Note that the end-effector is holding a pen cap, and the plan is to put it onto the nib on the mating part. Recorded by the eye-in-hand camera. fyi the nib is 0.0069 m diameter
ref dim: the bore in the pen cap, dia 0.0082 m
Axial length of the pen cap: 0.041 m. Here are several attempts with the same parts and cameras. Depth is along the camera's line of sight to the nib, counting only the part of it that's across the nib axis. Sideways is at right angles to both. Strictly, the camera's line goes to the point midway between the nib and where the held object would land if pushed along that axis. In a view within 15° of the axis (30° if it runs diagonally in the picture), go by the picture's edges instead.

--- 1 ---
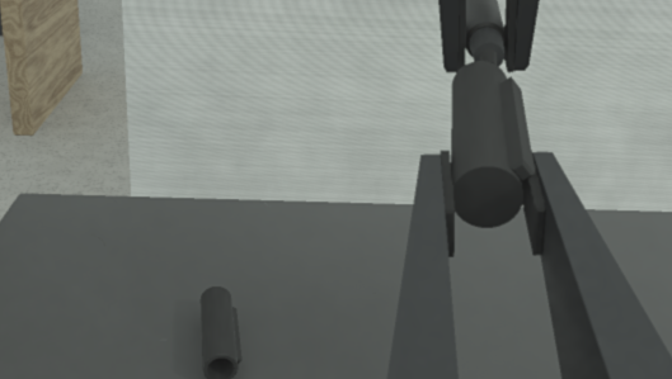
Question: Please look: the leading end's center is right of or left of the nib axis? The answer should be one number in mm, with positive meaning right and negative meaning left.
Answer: -3
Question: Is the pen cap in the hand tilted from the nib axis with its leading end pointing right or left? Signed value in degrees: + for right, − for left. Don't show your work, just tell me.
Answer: 2.2
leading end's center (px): (479, 86)
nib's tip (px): (490, 66)
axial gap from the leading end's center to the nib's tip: 8 mm

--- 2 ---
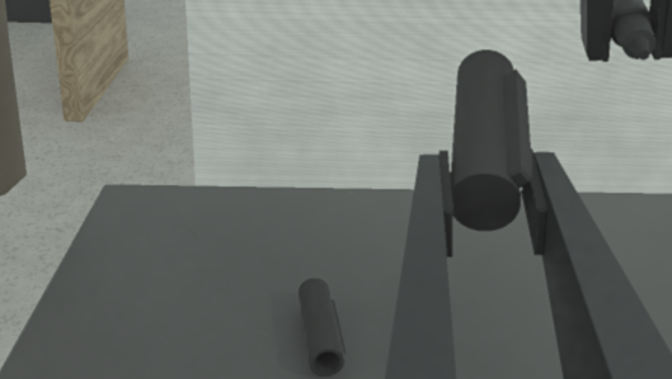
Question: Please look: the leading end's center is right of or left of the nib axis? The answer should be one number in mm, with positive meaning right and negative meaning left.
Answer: -29
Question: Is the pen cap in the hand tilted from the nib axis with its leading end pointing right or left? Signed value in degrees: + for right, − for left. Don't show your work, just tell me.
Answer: 3.2
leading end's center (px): (485, 74)
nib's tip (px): (644, 55)
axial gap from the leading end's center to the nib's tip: 3 mm

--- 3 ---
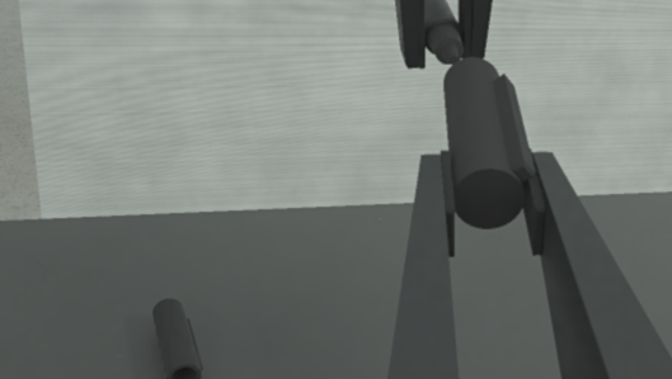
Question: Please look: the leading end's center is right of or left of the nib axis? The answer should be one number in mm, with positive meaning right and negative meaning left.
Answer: 1
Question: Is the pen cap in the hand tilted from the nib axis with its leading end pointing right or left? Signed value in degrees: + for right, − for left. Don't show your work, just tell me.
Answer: 7.2
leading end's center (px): (471, 82)
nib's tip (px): (453, 60)
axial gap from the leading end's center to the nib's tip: 19 mm

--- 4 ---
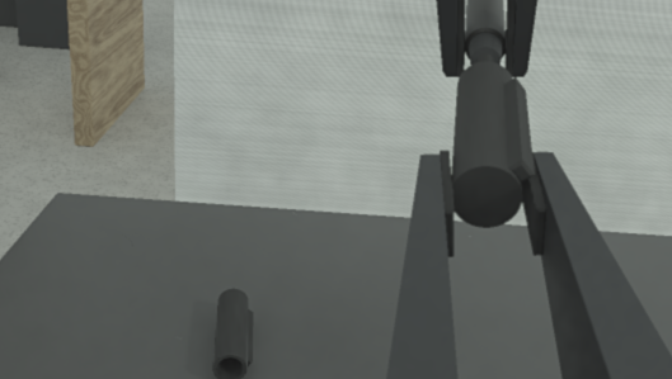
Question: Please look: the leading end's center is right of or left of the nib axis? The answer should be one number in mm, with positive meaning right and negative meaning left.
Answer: 0
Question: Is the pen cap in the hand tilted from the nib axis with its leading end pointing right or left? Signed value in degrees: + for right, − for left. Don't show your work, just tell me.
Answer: 0.0
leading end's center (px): (485, 87)
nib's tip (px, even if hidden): (485, 70)
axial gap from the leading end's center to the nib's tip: 9 mm

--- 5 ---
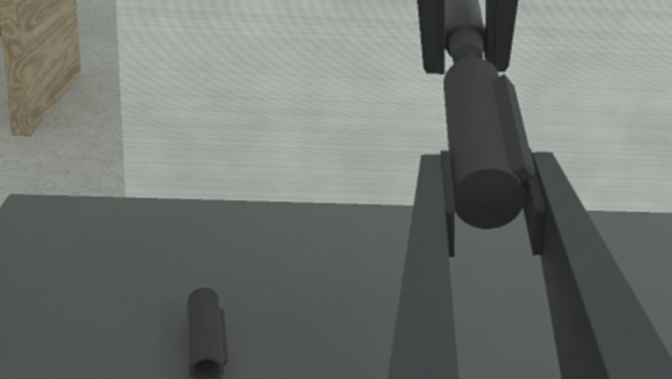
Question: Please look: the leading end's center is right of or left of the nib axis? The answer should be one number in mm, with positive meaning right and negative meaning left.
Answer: 0
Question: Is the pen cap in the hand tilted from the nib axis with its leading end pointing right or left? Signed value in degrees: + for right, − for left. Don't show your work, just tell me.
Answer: 0.0
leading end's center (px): (471, 82)
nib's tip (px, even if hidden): (469, 68)
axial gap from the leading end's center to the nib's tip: 7 mm
